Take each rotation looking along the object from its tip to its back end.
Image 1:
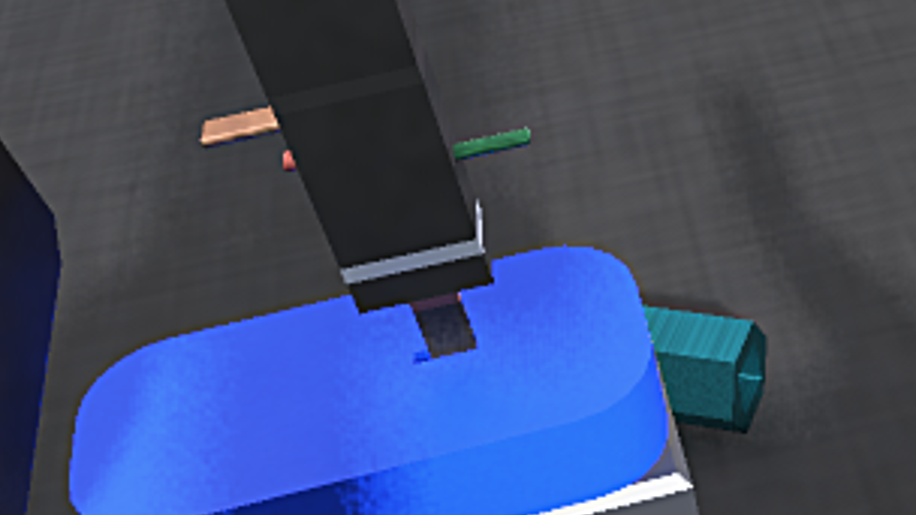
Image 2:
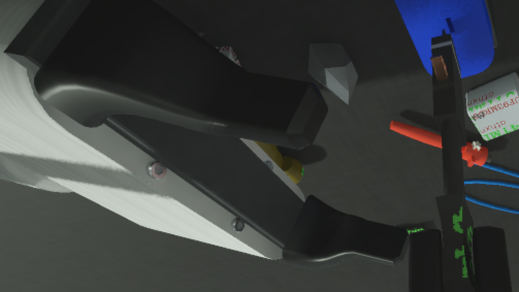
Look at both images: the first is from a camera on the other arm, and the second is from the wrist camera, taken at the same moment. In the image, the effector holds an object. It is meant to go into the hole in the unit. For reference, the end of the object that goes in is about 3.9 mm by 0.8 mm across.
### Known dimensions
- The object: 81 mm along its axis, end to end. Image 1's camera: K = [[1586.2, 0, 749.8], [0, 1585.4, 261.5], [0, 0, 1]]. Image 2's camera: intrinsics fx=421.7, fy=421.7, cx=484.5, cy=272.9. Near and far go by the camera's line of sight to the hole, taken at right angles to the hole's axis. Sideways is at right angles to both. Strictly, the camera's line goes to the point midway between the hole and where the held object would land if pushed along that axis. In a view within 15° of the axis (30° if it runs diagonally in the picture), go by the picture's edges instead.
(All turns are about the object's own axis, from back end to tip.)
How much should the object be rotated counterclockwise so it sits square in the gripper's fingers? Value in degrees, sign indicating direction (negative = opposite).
12
